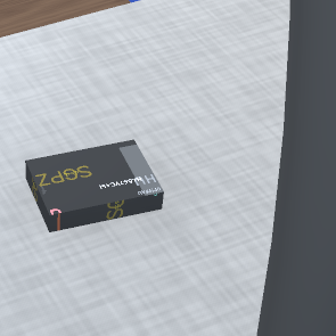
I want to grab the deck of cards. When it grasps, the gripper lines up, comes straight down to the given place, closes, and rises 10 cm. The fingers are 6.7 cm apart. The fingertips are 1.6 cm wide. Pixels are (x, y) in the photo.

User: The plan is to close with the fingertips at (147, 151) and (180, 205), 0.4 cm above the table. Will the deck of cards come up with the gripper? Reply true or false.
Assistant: false
